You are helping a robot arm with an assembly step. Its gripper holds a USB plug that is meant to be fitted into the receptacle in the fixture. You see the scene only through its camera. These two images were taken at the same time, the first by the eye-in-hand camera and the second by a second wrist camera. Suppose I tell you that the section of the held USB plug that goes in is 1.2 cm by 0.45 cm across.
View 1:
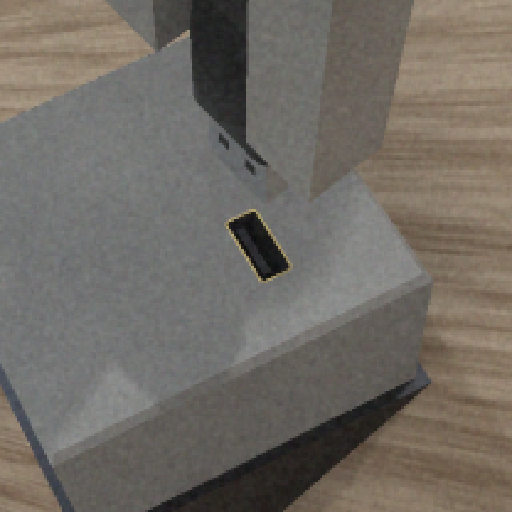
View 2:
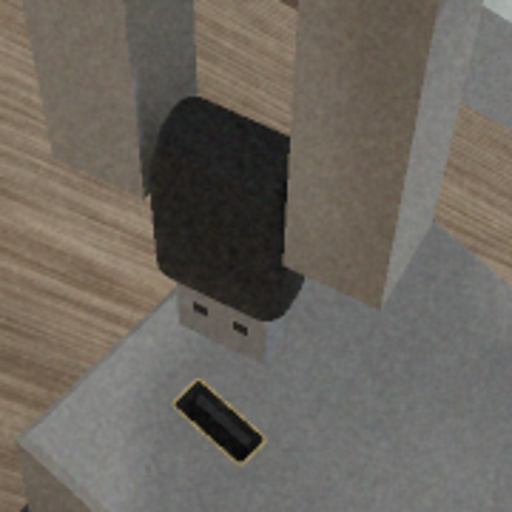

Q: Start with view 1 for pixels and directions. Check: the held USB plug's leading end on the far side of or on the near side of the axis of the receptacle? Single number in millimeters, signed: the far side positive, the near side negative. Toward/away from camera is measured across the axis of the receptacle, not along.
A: -2
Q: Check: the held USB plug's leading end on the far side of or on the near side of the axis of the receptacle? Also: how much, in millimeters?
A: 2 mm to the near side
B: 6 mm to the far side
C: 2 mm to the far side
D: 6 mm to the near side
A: A
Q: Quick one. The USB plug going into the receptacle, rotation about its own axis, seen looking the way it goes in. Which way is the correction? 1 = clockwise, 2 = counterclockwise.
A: 1
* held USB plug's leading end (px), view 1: (249,168)
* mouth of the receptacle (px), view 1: (258,245)
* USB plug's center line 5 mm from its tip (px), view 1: (249,147)
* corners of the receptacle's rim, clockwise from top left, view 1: (226,223), (254,210), (291,268), (262,281)
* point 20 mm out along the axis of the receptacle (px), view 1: (253,163)
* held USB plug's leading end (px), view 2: (230,330)
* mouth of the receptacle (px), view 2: (219,422)
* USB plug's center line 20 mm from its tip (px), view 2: (229,227)
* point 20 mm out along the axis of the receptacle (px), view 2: (231,354)
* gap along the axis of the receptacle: 22 mm
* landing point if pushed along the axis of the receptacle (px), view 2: (217,407)
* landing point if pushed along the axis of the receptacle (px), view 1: (255,257)
